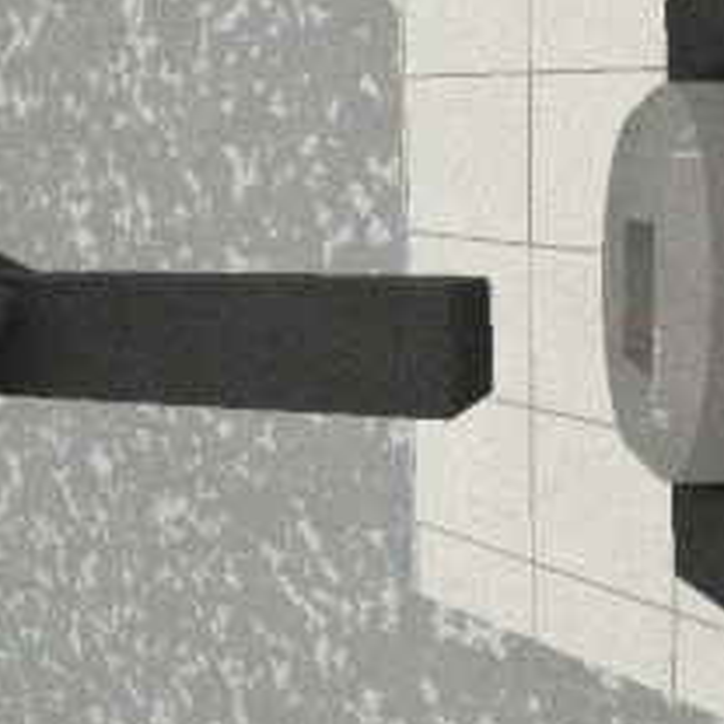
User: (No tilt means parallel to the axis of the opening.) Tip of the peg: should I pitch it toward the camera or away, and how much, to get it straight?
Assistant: Away, 19°
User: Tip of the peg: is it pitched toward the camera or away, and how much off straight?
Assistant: Toward, 19°
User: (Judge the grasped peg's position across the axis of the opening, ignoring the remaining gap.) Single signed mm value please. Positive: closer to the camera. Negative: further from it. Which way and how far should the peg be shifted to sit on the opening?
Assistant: 3.1
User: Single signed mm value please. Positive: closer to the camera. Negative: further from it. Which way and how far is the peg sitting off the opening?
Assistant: -3.1
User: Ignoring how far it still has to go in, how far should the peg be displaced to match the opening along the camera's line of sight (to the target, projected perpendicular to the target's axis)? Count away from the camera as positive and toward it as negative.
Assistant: -3.1 mm
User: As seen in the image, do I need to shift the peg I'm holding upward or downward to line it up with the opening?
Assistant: upward
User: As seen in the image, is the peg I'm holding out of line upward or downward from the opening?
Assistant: downward
